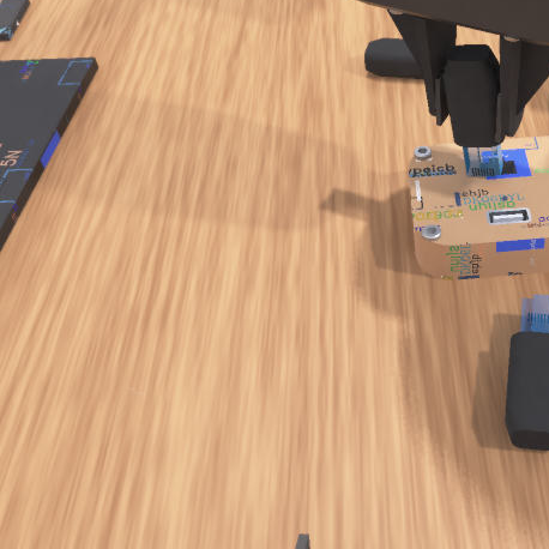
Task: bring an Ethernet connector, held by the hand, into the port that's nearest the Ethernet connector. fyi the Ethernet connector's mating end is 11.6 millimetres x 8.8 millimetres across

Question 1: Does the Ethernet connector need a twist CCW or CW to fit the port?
It needs a 16° twist CCW.
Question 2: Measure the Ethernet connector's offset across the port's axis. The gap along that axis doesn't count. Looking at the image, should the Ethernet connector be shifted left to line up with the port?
No
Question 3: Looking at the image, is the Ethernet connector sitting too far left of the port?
Yes
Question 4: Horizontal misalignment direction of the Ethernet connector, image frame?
left
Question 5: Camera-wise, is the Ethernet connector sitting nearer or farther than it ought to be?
nearer
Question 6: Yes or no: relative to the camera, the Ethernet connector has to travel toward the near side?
No
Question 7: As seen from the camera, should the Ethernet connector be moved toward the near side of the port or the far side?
far
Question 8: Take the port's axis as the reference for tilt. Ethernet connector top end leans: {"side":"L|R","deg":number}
{"side":"L","deg":7}
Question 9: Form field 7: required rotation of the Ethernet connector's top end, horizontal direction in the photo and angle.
Right, 7°
